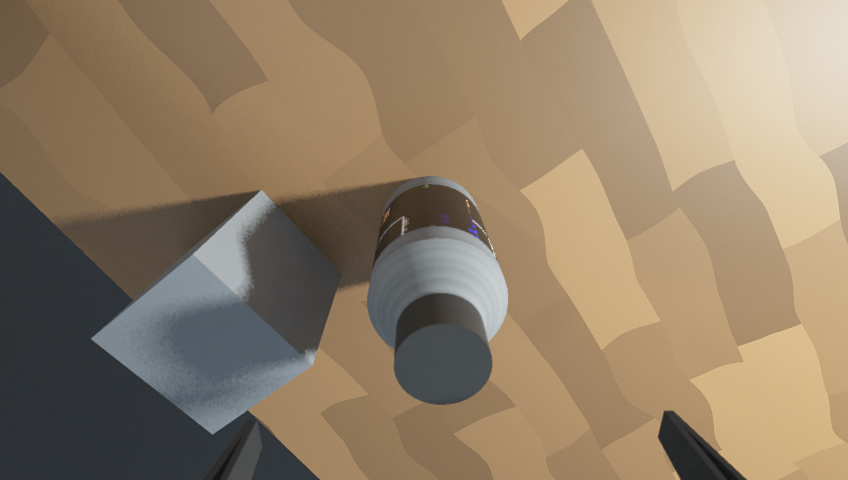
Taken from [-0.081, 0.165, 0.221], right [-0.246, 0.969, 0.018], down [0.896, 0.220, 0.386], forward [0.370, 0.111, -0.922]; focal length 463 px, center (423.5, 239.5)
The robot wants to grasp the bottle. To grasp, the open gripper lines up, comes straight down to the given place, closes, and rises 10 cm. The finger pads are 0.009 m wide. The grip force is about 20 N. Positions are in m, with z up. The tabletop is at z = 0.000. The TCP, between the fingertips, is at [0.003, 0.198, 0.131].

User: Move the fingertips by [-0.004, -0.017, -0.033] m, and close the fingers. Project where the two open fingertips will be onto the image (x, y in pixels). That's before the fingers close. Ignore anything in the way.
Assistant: [240, 333] and [566, 327]

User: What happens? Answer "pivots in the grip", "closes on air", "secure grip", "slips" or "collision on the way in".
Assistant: secure grip
